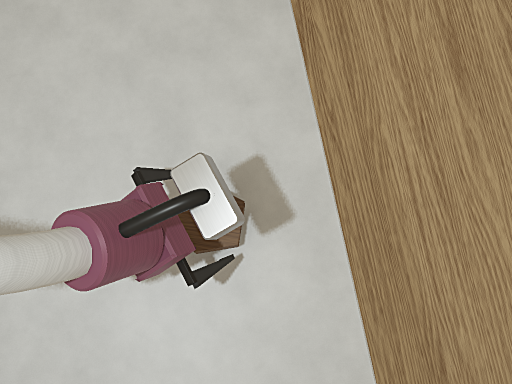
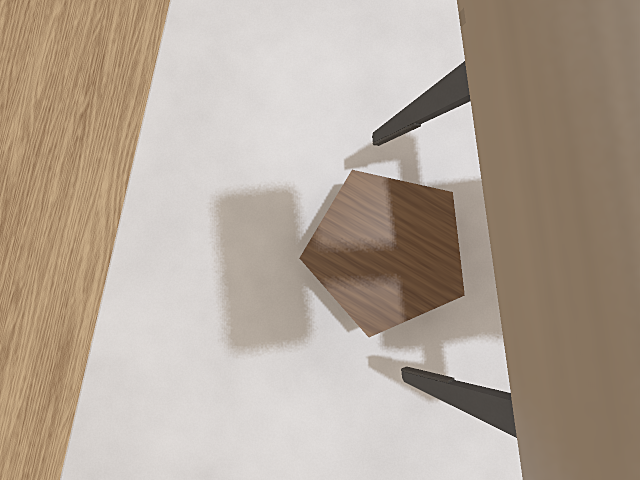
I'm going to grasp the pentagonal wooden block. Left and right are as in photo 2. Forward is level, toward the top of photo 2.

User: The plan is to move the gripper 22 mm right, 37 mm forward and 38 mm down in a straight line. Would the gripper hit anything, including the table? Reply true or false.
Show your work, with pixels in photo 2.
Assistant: Path of the gripper's tip: (389, 254) to (412, 189)
Height above the table: 40 mm to 2 mm
After 34 mm, a finger hits the pentagonal wooden block at (414, 310).
Answer: true
